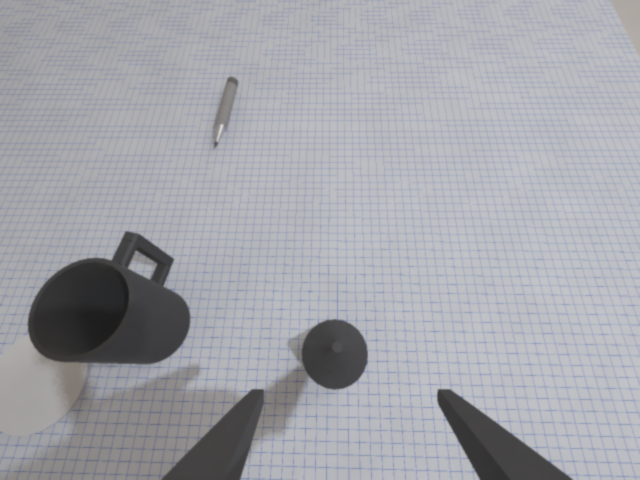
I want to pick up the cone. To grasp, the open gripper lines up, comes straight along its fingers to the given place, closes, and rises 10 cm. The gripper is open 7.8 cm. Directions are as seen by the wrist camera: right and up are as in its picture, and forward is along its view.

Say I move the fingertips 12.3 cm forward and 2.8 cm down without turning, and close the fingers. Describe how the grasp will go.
It's held firmly, and lifts cleanly.
